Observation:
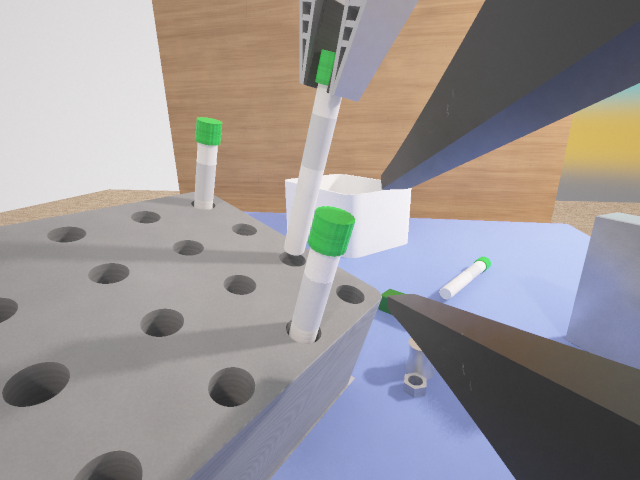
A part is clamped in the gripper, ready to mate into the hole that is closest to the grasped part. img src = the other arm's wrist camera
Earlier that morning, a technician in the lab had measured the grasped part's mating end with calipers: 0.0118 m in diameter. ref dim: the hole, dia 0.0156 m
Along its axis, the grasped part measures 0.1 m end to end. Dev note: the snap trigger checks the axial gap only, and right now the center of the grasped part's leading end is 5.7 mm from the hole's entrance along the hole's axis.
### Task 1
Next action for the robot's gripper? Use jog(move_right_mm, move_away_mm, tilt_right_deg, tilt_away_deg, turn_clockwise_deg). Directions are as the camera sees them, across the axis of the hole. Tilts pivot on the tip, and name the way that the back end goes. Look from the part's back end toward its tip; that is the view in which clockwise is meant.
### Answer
jog(0.4, 0.0, 0, 0, 0)

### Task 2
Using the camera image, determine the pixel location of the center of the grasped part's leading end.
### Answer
(293, 250)

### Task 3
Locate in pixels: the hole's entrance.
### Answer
(292, 258)

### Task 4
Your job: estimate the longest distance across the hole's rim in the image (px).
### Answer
27 px

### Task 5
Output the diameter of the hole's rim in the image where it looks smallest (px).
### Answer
14 px

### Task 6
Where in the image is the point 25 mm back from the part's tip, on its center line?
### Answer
(302, 210)

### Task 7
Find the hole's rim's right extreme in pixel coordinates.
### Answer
(305, 261)

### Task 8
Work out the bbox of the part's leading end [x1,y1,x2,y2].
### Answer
[284, 245, 302, 255]

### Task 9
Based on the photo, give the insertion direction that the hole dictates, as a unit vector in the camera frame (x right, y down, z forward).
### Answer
[-0.22, 0.86, 0.46]

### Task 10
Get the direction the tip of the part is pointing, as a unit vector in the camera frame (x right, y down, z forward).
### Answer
[-0.23, 0.86, 0.45]

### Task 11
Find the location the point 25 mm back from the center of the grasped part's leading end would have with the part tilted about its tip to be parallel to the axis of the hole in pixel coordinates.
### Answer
(302, 210)

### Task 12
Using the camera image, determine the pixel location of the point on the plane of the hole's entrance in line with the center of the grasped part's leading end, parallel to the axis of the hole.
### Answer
(291, 258)

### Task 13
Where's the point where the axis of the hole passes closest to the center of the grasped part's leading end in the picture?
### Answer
(294, 250)
